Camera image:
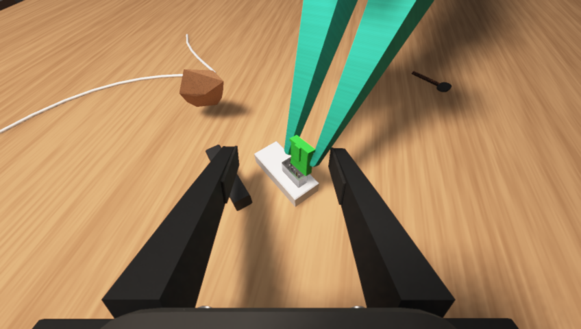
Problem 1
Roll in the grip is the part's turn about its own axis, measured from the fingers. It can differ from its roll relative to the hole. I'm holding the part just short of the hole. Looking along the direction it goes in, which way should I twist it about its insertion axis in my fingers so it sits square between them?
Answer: Counterclockwise
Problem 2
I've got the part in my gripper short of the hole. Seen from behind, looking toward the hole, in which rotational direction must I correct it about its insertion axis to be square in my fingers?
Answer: Counter-clockwise
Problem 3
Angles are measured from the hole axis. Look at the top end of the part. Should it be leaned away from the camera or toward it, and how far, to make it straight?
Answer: Toward the camera, 9.9 degrees
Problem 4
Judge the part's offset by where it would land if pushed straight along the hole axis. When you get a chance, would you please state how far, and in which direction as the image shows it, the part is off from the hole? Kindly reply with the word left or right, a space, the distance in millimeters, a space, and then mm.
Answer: right 4.1 mm
